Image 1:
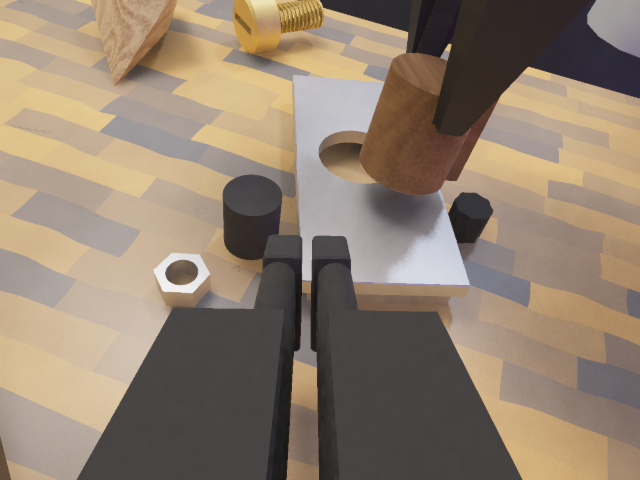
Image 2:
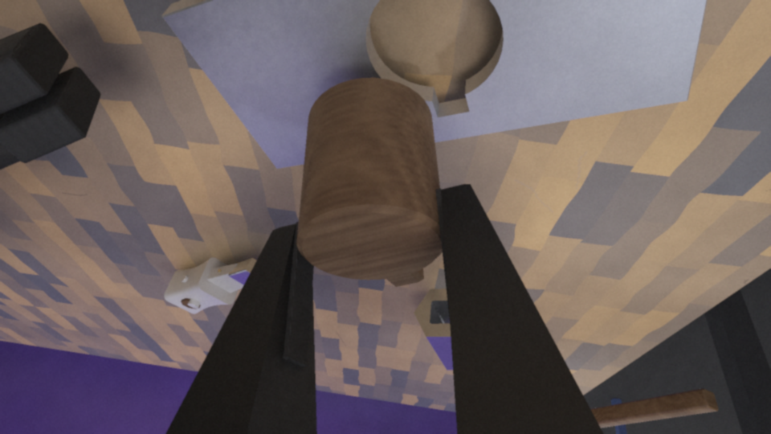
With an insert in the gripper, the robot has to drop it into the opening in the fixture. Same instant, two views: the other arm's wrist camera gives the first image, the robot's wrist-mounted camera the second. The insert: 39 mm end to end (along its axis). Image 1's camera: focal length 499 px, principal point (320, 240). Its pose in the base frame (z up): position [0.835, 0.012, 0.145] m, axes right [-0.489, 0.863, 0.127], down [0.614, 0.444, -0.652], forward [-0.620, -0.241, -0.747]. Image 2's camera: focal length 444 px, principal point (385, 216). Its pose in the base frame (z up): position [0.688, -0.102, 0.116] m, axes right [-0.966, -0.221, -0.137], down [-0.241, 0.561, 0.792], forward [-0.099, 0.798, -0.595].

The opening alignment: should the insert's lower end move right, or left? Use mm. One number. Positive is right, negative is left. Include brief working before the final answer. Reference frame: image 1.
Leading end at (400, 170), opening at (358, 155)
Gap along the axis ≈ 10.5 mm
Pushed straight in, it lands at (393, 190)
Its miss has a component of 43.2 px right
Scale that way ≈ 2.46 px/mm
Offset = 43.2 / 2.46 = 17.6 mm
Answer: -17.6

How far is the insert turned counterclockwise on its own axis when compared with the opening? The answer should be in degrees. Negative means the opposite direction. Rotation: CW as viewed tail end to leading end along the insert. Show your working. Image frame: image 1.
Across its leading end, its midline runs from (355, 164) to (442, 175)
Matched to the opening, that would run from (354, 162) to (443, 177)
So it's rolled about 4° counterclockwise
Answer: 4

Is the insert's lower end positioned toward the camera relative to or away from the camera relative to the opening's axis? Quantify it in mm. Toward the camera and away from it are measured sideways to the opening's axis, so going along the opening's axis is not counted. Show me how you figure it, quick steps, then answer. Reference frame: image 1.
Image 1: leading end at (400, 170), opening at (358, 155)
Image 2: leading end at (370, 124), opening at (433, 45)
Let g be the gap along the axis, d the offset away from image 1's camera, and s the offset to the right in image 1
s ≈ 17.6 mm
In image 1 it looks -1.8 mm out along the axis: 0.79 g + 0.62 d - 0.03 s = -1.8
In image 2 it looks -14.1 mm across the axis (right is positive): 1.0 d + 0.07 s = -14.1
Solving: g = 10.4 mm, d = -15.3 mm
Answer: Toward, 15.3 mm

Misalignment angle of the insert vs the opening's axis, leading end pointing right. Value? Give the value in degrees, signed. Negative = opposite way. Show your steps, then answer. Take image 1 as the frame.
Leading end at (400, 170)
30 mm back along its center line: (430, 98)
If it were straight, that would be at (422, 102)
The difference has a component of 7.3 px right
At about 2.97 px/mm, that's 7.3 / 2.97 = 2.5 mm
Its tail end leans asin(2.5 / 30) = 5° that way, so its leading end points left
Answer: -5

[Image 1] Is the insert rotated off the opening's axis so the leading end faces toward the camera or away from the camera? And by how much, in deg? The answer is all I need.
Toward, 9°

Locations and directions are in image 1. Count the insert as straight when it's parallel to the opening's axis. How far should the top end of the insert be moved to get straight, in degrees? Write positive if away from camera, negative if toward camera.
-9°

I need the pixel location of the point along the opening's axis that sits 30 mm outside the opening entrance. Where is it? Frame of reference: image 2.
(422, 126)

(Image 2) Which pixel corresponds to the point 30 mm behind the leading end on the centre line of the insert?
(371, 217)

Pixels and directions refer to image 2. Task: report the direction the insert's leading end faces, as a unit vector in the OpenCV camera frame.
[-0.03, -0.84, 0.54]

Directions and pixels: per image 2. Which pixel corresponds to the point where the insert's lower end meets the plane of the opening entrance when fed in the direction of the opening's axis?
(376, 99)
